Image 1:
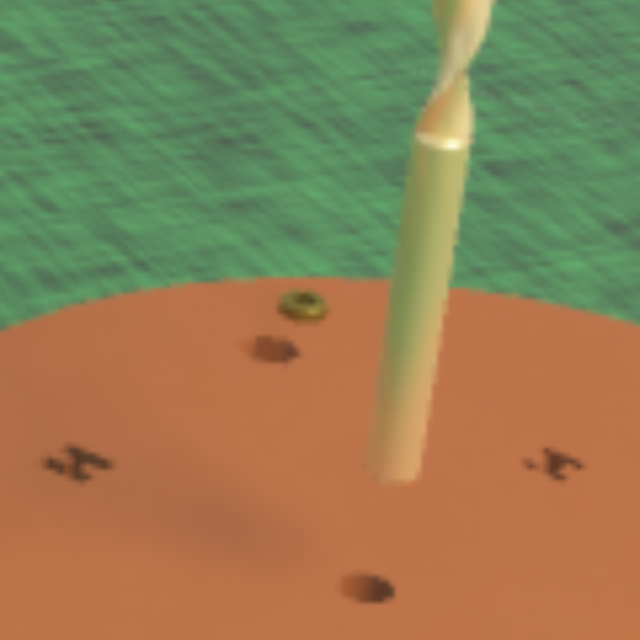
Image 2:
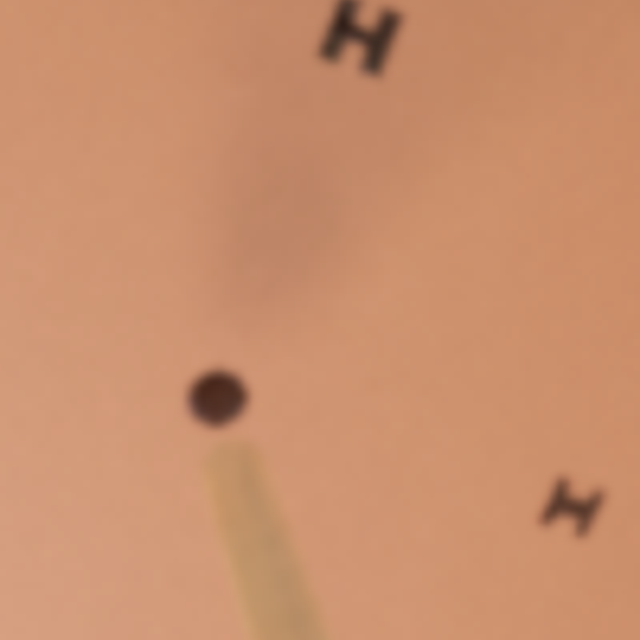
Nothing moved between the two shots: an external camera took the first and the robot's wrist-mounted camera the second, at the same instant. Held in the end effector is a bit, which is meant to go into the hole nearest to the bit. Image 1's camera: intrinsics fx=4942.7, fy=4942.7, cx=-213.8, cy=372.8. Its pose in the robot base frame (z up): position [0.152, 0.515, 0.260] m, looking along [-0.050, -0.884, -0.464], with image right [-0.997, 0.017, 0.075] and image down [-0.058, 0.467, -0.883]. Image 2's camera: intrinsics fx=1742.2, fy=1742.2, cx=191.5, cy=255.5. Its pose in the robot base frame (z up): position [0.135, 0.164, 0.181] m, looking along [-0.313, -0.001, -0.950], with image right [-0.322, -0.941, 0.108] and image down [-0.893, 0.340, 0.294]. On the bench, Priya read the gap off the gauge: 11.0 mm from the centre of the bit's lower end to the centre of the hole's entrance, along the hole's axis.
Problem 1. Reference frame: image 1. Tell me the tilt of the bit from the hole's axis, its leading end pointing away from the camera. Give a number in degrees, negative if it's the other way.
0
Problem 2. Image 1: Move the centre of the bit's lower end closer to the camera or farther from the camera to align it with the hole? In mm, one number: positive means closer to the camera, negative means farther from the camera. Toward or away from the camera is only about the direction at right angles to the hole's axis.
-0.4
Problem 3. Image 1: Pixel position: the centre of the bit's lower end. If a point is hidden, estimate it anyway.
(390,473)
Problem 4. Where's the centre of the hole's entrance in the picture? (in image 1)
(365,588)
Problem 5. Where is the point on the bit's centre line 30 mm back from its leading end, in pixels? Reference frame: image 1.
(442,137)
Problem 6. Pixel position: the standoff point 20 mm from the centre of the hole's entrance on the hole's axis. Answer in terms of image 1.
(398,372)
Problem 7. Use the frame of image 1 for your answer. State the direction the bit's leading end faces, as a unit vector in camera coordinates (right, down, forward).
[-0.08, 0.88, 0.46]
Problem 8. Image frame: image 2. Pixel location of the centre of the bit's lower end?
(232,466)
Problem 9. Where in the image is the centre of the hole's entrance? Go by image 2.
(217,398)
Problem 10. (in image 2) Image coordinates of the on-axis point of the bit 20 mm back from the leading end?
(278,606)
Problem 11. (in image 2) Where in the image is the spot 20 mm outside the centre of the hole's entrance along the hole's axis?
(255,513)
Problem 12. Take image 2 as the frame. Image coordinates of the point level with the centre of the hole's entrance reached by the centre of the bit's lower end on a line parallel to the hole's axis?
(213,406)
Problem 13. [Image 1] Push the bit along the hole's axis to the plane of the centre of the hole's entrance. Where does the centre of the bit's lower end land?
(373,591)
